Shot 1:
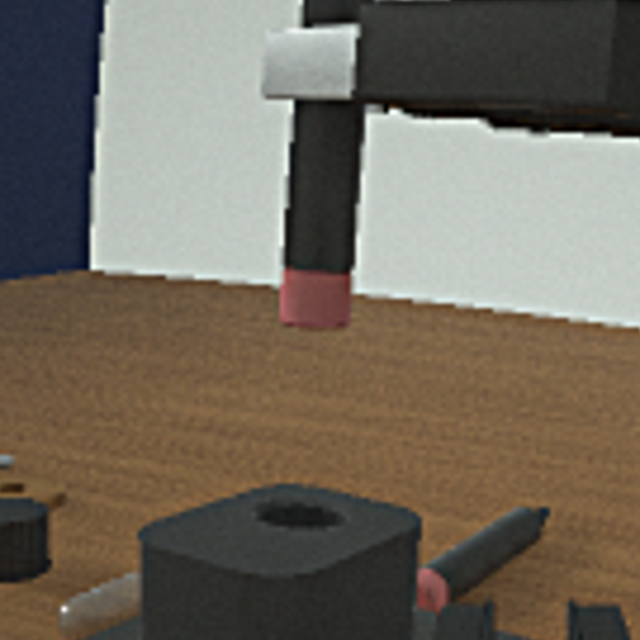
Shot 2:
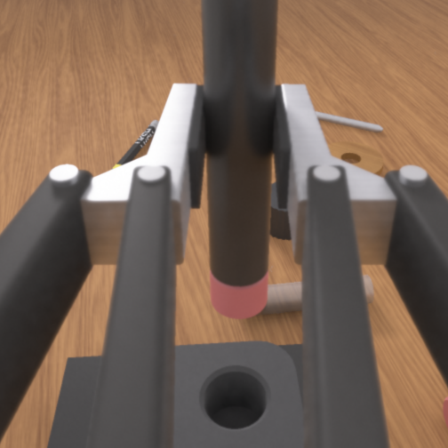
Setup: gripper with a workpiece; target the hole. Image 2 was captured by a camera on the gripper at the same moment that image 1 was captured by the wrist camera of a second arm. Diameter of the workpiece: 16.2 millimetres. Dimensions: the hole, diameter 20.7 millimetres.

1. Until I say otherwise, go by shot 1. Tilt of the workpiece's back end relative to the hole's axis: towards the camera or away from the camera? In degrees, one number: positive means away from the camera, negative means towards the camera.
0
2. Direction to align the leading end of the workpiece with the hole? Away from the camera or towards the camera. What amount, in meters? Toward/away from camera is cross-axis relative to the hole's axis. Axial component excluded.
0.0008 m towards
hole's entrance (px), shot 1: [302, 513]
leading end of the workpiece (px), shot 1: [314, 325]
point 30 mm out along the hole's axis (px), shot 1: [307, 386]
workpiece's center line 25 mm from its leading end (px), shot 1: [321, 214]
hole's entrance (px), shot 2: [235, 396]
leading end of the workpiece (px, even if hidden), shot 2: [239, 299]
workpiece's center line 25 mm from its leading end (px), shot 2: [239, 231]
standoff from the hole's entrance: 0.0441 m
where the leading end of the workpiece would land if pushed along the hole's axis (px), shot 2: [238, 396]
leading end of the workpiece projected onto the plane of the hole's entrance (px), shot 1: [305, 512]
